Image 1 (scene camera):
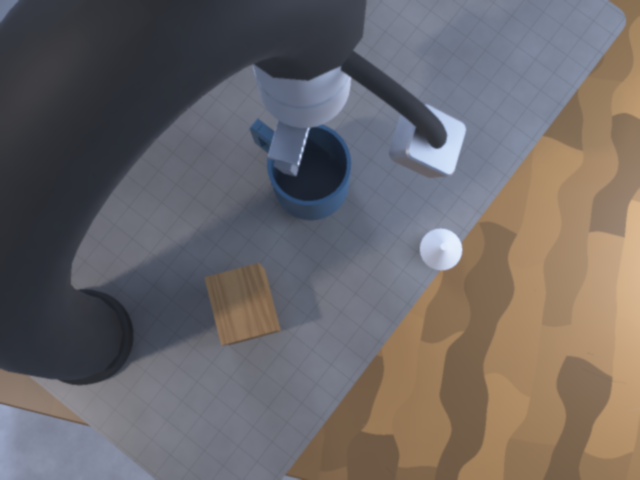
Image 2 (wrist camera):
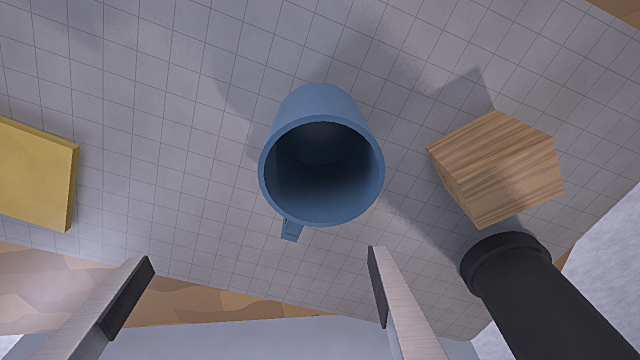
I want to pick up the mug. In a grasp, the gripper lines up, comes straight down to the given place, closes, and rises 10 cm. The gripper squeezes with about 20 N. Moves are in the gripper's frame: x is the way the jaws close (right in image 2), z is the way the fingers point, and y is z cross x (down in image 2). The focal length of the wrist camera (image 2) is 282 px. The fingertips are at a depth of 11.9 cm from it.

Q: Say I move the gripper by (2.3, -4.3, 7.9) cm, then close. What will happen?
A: It slips out as the fingers close.
